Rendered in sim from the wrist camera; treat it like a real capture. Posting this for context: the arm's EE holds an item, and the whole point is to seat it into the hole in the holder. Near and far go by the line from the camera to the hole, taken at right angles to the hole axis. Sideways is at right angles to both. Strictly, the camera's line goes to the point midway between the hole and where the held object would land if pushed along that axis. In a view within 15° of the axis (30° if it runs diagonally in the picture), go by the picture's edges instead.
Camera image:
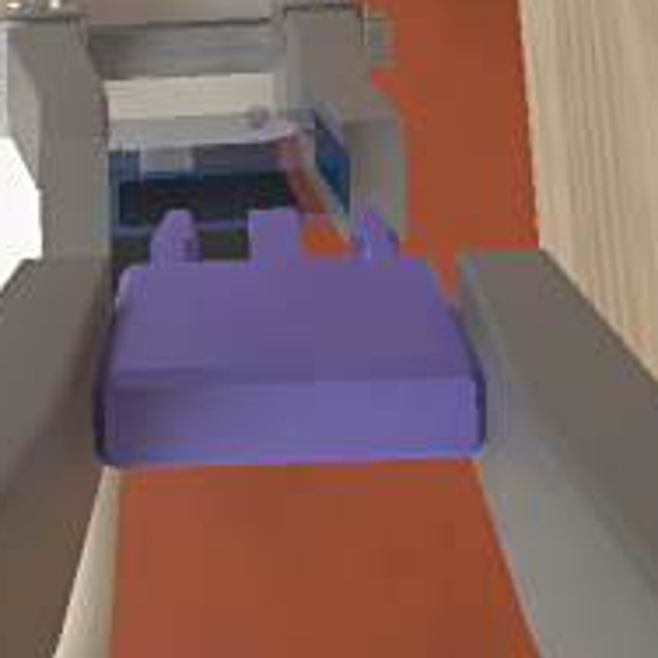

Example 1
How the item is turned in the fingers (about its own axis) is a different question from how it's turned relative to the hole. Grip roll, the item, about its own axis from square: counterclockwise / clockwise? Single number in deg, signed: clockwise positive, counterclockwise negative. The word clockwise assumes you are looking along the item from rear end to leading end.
0
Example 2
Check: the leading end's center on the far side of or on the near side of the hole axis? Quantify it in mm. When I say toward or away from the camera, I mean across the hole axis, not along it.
Far side, 1.4 mm
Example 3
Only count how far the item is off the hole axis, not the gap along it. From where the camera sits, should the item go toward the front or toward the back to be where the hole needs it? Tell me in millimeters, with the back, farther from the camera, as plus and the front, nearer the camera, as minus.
-1.4 mm
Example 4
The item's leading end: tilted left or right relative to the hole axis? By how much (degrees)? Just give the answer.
Right, 6°
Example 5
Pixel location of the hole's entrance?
[231, 196]
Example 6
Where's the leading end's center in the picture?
[272, 228]
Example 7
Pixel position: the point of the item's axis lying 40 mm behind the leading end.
[291, 418]
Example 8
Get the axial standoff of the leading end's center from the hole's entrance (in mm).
10.6 mm
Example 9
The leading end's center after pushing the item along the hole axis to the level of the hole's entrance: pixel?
[259, 197]
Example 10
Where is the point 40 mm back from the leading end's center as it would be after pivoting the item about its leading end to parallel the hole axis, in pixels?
[350, 415]
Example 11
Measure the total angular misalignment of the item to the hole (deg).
7°
